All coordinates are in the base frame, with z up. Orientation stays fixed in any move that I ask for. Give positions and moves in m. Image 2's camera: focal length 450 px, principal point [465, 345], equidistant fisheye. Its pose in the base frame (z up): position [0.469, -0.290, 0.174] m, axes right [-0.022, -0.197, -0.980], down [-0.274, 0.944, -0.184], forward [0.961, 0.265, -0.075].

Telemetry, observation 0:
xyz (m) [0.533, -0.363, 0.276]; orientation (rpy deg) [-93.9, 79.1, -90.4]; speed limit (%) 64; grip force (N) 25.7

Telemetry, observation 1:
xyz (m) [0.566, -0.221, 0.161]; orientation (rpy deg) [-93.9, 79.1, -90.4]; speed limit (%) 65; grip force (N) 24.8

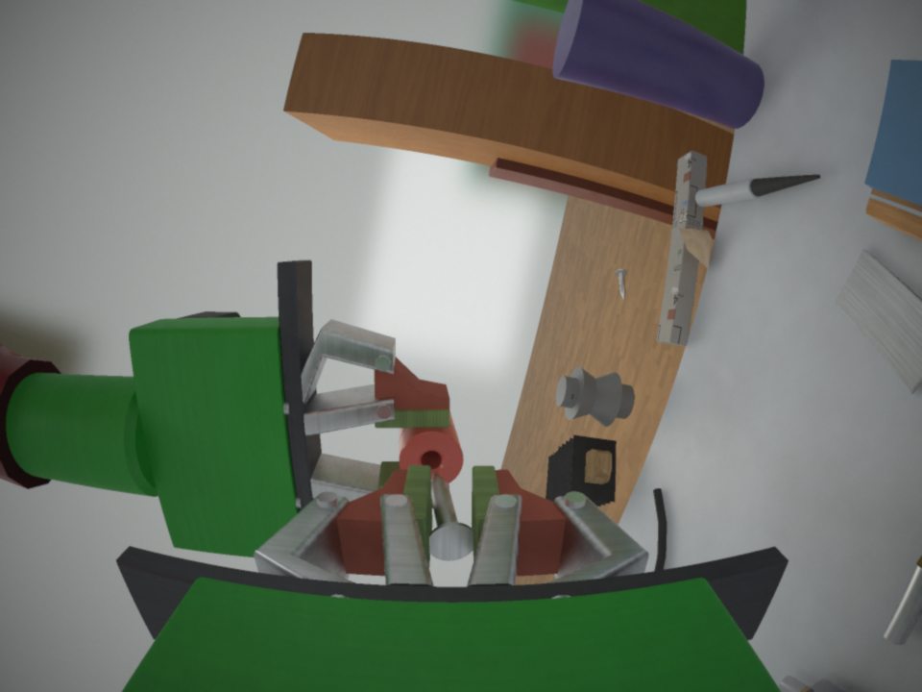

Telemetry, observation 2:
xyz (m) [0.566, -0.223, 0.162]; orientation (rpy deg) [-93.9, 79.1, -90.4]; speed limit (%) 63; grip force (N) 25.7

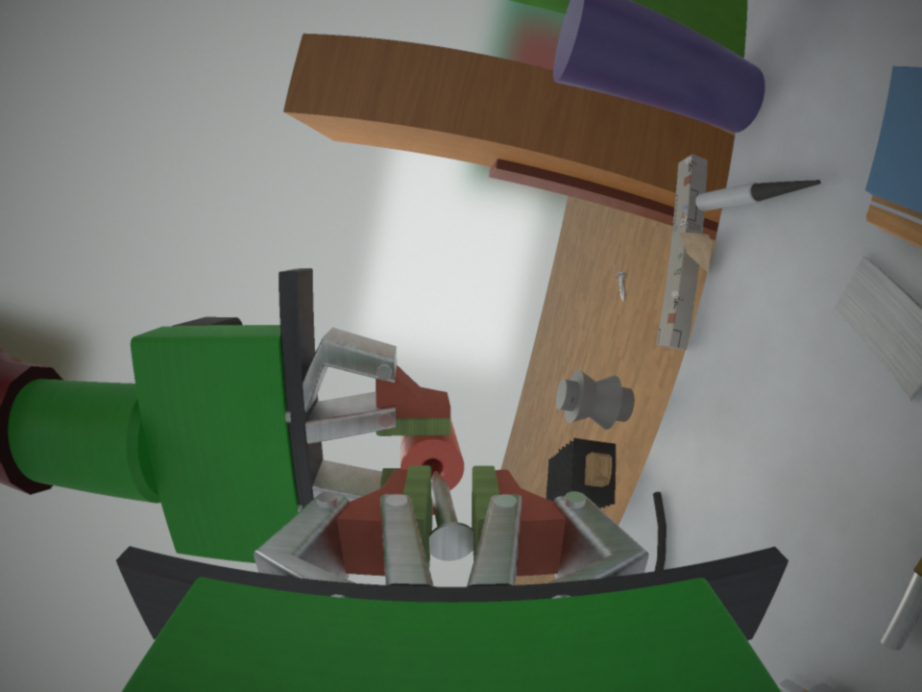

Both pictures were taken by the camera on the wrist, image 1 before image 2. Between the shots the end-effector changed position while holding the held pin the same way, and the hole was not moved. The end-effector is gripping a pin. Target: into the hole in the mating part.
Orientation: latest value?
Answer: [-93.9, 79.1, -90.4]
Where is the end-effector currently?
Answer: [0.566, -0.223, 0.162]
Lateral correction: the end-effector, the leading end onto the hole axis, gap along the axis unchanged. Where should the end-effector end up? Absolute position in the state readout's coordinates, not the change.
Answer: [0.566, -0.219, 0.161]
